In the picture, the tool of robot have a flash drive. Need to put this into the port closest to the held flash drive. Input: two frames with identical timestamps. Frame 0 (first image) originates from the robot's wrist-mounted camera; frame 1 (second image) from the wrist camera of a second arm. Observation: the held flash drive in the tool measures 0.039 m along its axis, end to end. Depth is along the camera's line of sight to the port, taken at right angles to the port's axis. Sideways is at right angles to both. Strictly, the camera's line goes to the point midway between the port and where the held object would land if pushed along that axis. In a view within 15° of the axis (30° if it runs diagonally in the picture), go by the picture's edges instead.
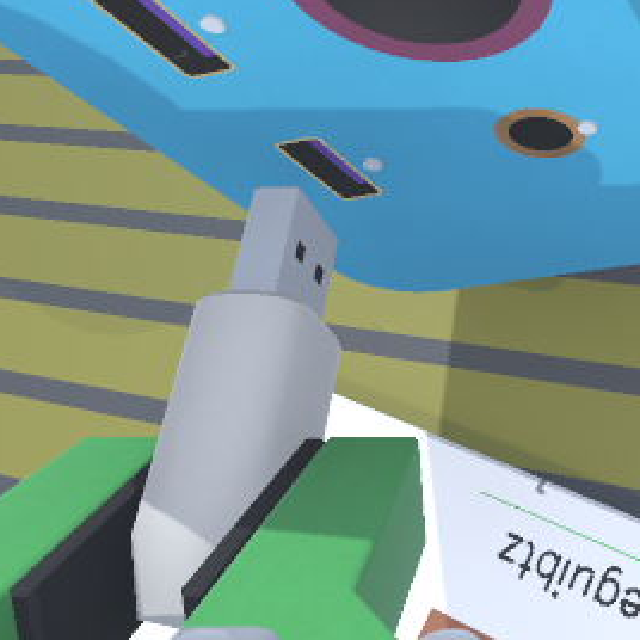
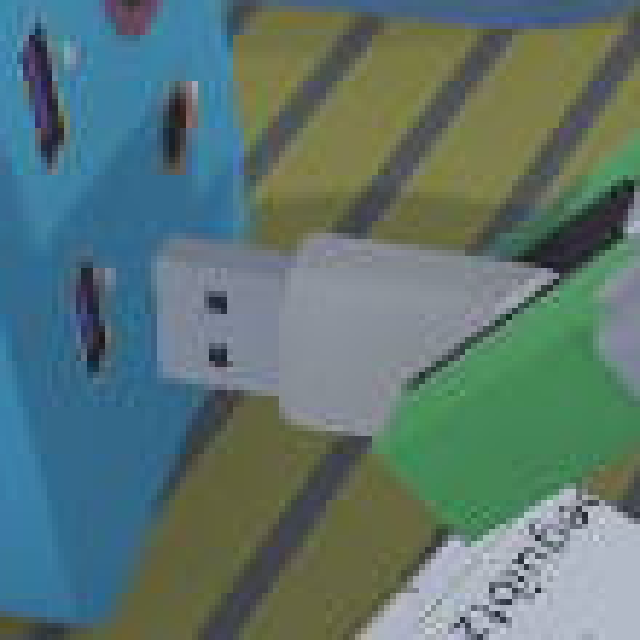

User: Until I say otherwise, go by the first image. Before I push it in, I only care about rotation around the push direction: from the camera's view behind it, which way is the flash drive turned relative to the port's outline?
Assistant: Clockwise
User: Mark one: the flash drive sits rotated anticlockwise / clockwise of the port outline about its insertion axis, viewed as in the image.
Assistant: clockwise
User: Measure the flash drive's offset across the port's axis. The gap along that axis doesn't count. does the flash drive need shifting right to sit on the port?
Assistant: yes
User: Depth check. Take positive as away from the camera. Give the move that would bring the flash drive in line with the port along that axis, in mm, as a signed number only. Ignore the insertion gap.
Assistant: +2
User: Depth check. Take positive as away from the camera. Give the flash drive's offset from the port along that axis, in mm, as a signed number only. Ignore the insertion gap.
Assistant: -2
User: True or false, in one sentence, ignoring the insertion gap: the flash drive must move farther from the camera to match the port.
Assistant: True, it must move farther from the camera.
